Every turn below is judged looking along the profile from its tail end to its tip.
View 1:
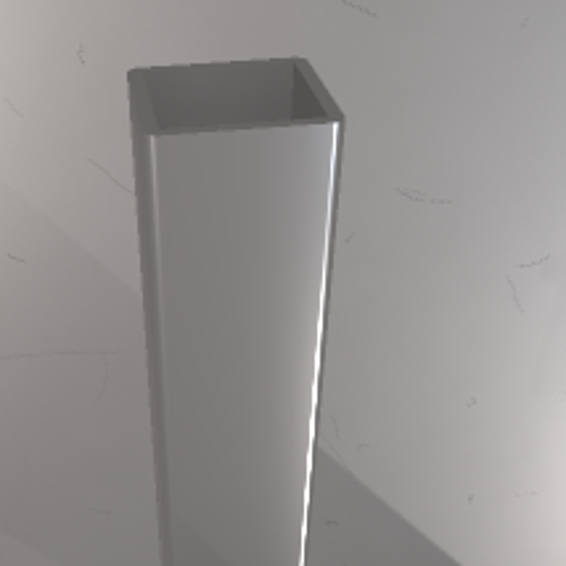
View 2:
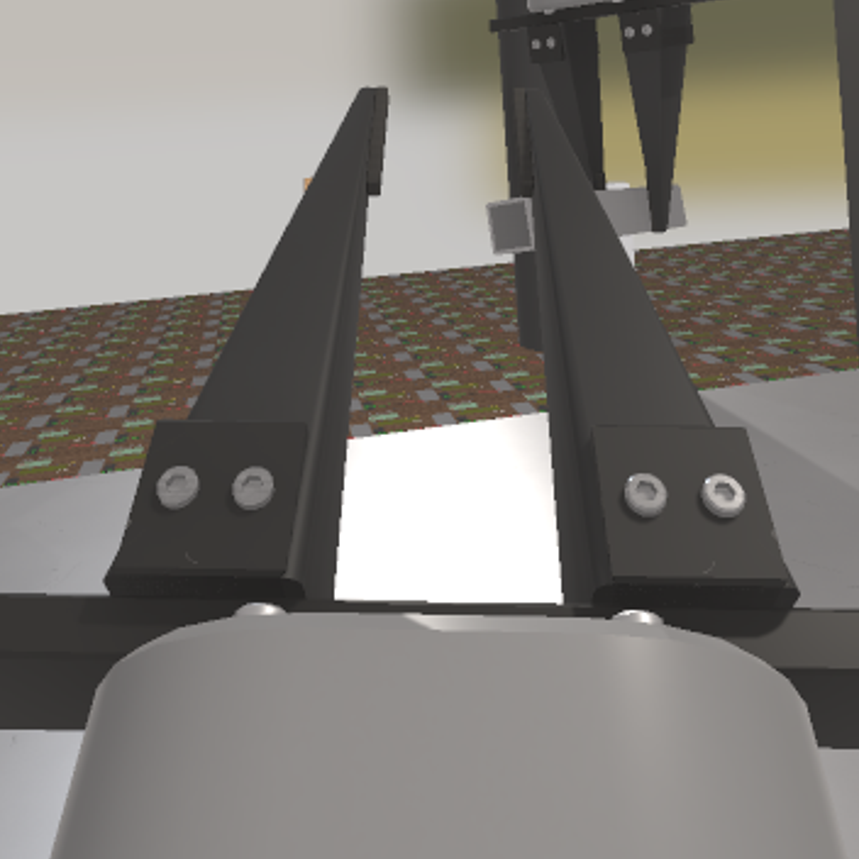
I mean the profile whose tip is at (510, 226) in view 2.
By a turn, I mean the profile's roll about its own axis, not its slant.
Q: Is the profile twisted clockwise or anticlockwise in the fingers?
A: clockwise
